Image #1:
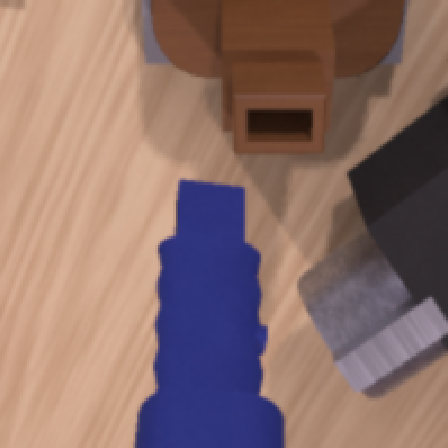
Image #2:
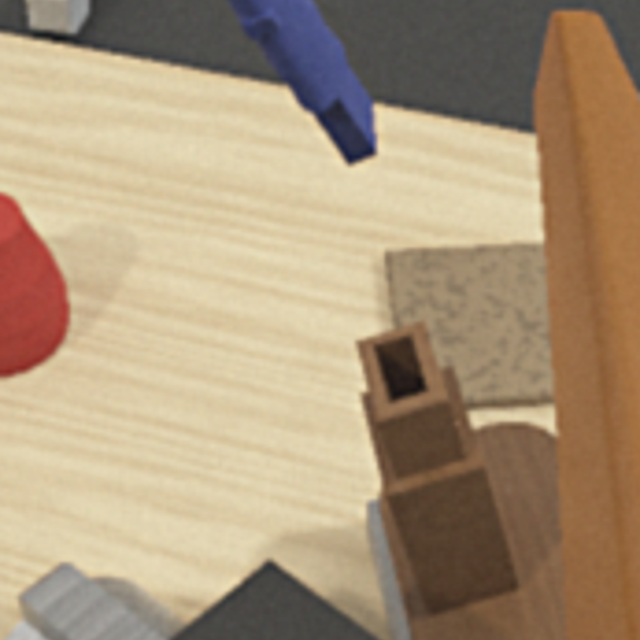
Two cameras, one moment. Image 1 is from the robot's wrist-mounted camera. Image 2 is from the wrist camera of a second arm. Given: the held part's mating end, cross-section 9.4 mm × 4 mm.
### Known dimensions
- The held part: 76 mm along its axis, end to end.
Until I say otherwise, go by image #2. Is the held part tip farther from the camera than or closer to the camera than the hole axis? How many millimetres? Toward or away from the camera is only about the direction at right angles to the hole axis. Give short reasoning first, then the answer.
Image #2: leading end at (362, 136), hole at (400, 368)
Image #1: leading end at (210, 193), hole at (279, 125)
Let g be the gap along the axis, d the offset away from image #2's camera, and s the offset to the right in image #2
s ≈ 4.3 mm
In image #2 it looks 28.3 mm out along the axis: 0.68 g + 0.73 d - 0.01 s = 28.3
In image #1 it looks -10.4 mm across the axis (right is positive): -1.0 d + 0.09 s = -10.4
Solving: g = 30.1 mm, d = 10.8 mm
So: Farther, 10.8 mm

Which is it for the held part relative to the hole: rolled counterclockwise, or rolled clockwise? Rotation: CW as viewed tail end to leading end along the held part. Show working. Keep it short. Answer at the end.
Across its leading end, its midline runs from (348, 141) to (376, 130)
Matched to the hole, that would run from (348, 143) to (375, 129)
So it's rolled about 9° clockwise
So: Clockwise

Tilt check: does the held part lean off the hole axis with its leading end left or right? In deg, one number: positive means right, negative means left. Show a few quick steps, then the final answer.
Leading end at (362, 136)
20 mm back along its center line: (285, 23)
If it were straight, that would be at (322, 8)
The difference has a component of 39.7 px left
At about 8.67 px/mm, that's 39.7 / 8.67 = 4.6 mm
Its tail end leans asin(4.6 / 20) = 13° that way, so its leading end points right
So: 13

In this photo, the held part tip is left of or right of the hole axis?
Right
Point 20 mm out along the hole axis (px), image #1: (283, 187)
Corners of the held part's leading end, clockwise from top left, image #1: (180, 178), (243, 186), (239, 208), (177, 200)
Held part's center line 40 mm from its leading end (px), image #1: (208, 420)
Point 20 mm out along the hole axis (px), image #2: (364, 261)
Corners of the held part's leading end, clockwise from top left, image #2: (346, 117), (374, 106), (378, 155), (350, 166)
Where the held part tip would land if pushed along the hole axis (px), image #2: (413, 301)
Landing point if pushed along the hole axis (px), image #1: (211, 99)
